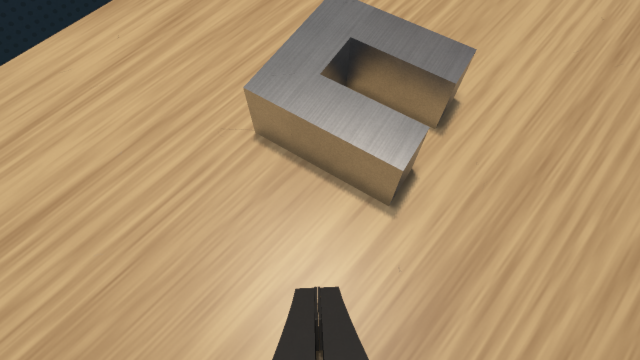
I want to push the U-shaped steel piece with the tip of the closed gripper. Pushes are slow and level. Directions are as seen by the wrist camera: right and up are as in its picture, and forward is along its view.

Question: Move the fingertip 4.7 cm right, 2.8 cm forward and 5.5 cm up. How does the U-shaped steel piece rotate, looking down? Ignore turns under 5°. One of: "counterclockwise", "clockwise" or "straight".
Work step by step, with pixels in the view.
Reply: The push goes from [317, 301] to [419, 160].
In the view, it goes mostly up.
The center of mass is at [352, 89]. Projected to the push's height, it's at [351, 100].
The push's line passes right of the center of mass.
Pushing up, right of the center of mass, turns it counterclockwise.
Answer: counterclockwise
